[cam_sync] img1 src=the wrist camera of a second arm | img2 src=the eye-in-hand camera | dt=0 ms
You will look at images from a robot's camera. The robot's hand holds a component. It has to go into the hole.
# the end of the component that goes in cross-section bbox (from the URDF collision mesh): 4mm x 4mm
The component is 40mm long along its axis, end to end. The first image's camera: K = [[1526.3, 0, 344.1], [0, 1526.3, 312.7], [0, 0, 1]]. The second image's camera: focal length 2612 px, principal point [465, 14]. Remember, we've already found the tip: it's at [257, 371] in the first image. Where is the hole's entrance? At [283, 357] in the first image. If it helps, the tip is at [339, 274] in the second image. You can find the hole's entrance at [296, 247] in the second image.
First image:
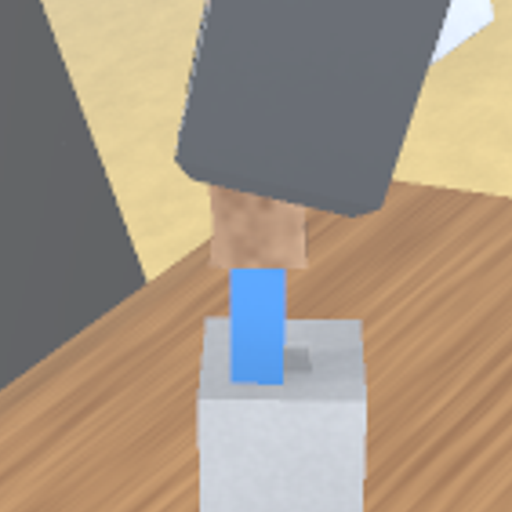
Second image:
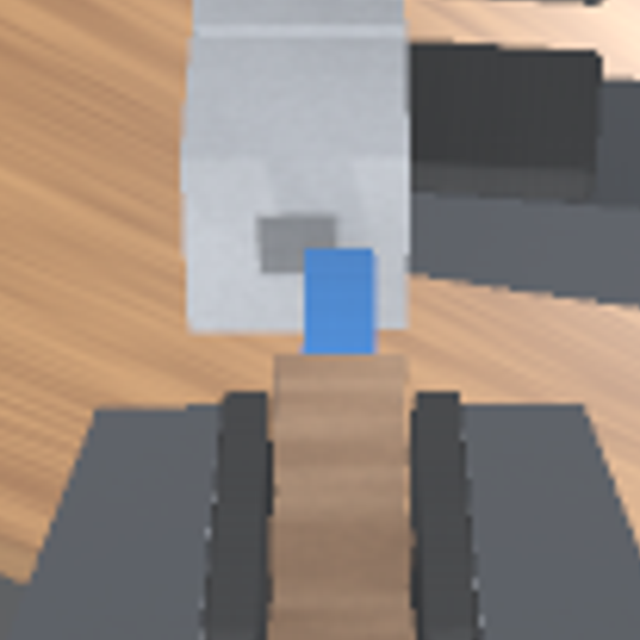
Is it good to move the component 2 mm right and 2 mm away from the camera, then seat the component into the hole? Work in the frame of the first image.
Yes. It's already straight, so go ahead.

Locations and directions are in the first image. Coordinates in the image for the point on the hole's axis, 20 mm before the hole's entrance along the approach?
[285, 119]

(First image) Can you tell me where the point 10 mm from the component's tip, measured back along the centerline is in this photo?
[258, 255]

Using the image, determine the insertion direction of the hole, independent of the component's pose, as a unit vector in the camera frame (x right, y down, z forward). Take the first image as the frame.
[-0.03, 0.88, 0.48]

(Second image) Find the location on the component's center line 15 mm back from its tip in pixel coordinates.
[340, 459]

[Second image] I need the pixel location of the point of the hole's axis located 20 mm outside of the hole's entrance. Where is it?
[290, 502]

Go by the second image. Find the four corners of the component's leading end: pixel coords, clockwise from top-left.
[304, 248], [374, 247], [373, 301], [304, 301]

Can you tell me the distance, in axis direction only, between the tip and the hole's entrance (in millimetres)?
0

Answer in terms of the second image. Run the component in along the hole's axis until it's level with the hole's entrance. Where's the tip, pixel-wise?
[339, 272]

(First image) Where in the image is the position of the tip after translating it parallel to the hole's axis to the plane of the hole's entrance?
[257, 373]

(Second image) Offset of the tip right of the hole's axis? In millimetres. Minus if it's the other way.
2

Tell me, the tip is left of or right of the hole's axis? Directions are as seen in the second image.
right
